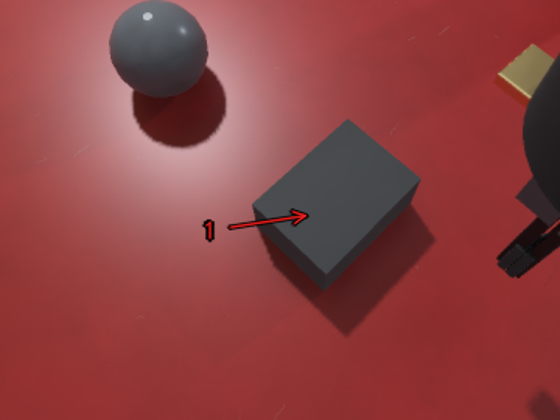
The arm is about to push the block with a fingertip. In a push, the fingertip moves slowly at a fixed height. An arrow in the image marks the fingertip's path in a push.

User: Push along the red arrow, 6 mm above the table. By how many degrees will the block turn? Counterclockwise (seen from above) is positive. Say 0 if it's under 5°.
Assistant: 0
